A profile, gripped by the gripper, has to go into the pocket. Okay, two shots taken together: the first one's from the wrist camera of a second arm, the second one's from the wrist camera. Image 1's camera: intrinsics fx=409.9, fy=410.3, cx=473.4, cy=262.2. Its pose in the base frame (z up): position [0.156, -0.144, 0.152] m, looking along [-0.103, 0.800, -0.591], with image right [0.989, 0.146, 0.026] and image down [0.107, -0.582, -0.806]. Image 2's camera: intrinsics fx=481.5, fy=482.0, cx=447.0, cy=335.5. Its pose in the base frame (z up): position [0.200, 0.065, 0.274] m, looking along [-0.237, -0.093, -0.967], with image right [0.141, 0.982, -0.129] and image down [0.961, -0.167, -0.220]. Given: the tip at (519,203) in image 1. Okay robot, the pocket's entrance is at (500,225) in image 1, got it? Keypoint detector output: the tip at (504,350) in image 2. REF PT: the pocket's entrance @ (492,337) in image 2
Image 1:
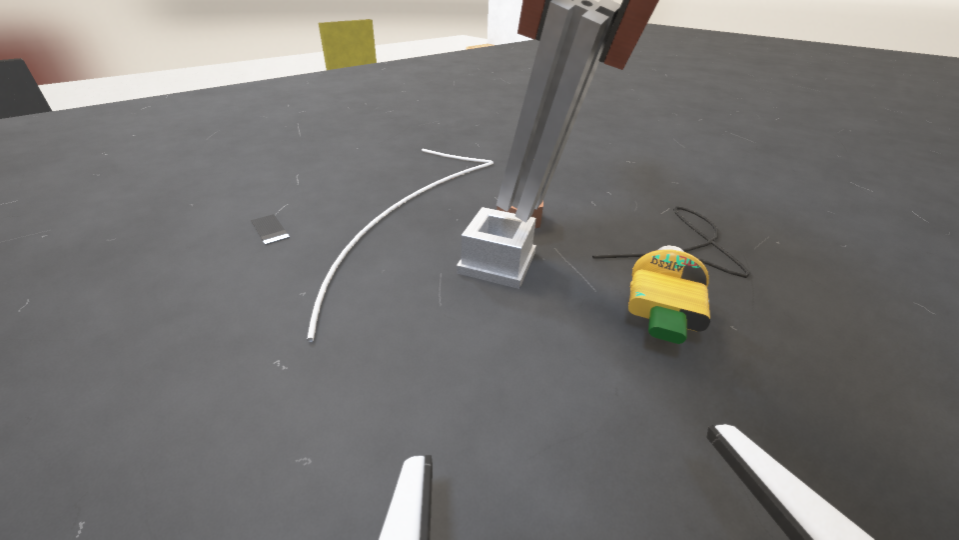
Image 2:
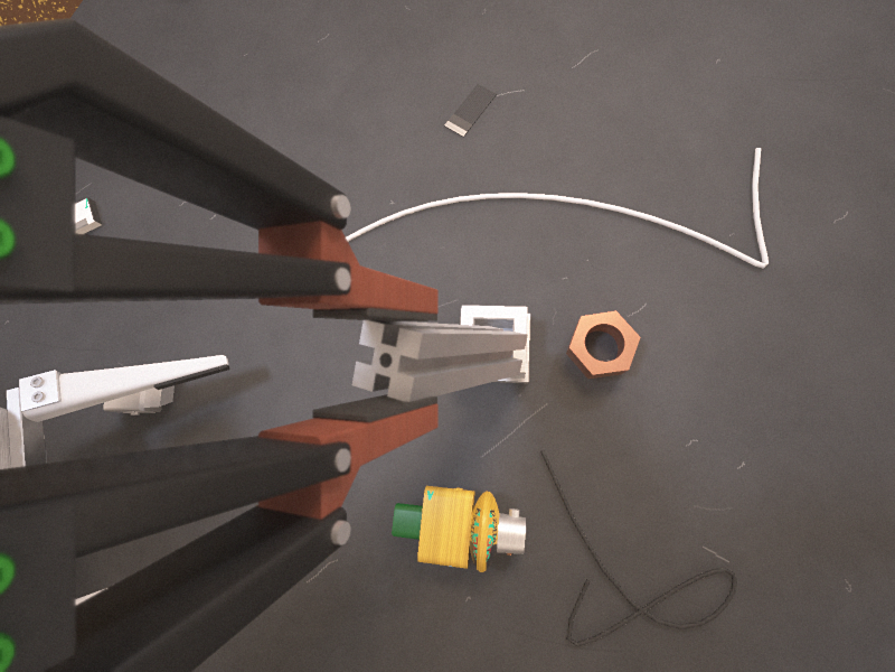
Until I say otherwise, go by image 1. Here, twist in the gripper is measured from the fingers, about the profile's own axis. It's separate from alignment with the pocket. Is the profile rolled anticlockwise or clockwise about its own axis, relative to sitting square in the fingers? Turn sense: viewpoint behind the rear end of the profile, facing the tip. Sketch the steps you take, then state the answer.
Across its tip, its midline runs from (505,195) to (534,212)
Square in the fingers, that would run from (503,197) to (535,210)
So it's rolled about 12° clockwise
=> clockwise
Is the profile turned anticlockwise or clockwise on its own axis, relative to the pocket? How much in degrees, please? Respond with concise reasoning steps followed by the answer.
Across its tip, its midline runs from (505,195) to (534,212)
Matched to the pocket, that would run from (503,197) to (535,210)
So it's rolled about 12° clockwise
=> 12° clockwise
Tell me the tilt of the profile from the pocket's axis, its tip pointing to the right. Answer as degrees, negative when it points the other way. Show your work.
Tip at (519,203)
50 mm back along its center line: (542,134)
If it were straight, that would be at (528,115)
The difference has a component of 14.9 px to the right
At about 2.05 px/mm, that's 14.9 / 2.05 = 7.3 mm
Its rear end leans asin(7.3 / 50) = 8° that way, so its tip points to the left
=> -8
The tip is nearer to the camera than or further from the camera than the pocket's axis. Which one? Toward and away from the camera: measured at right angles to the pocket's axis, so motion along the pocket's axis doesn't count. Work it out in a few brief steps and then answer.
Image 1: tip at (519,203), pocket at (500,225)
Image 2: tip at (504,350), pocket at (492,337)
Let g be the gap along the axis, d the offset away from image 1's camera, and s the offset to the right in image 1
s ≈ 10.2 mm
In image 1 it looks 13.4 mm out along the axis: 0.86 g + 0.51 d - 0.01 s = 13.4
In image 2 it looks 4.6 mm across the axis (right is positive): 1.0 d + 0.03 s = 4.6
Solving: g = 13.2 mm, d = 4.3 mm
=> further
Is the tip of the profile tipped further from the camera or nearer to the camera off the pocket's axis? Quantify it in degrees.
20° further
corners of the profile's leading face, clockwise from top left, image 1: (513,185), (542,202), (525,222), (496,205)
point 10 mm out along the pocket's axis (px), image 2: (491,333)
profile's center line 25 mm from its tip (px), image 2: (486,351)
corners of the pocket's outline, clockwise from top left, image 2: (473,318), (513,319), (512,358), (471,356)
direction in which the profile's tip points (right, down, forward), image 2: [0.42, 0.00, 0.91]
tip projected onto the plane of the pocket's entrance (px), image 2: (504,355)
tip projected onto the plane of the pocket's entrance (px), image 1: (517,223)
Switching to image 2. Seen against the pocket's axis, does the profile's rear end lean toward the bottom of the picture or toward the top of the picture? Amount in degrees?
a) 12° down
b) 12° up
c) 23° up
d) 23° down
a
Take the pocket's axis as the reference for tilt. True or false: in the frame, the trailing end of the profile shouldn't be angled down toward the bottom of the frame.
True
